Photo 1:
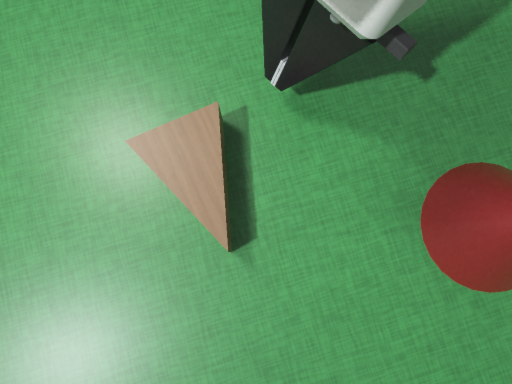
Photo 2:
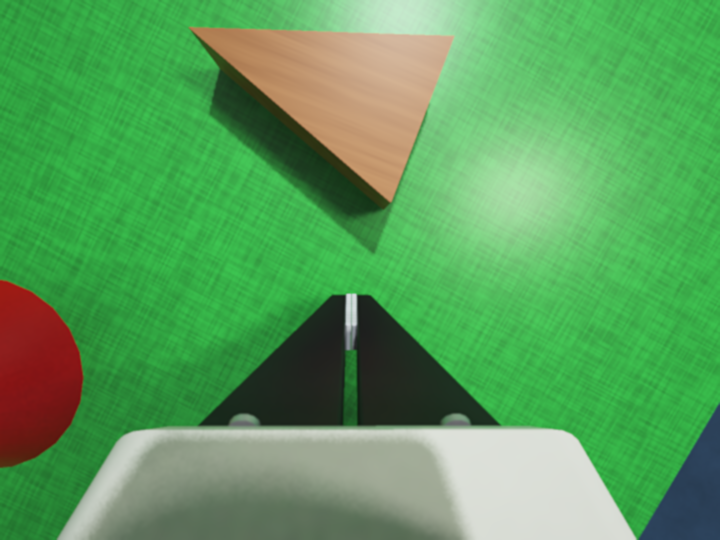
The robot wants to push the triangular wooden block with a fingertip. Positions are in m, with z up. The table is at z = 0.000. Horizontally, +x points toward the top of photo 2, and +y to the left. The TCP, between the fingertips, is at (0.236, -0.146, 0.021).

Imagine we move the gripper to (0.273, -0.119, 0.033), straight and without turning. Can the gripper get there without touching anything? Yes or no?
Yes

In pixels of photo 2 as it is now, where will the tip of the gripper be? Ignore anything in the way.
(255, 185)
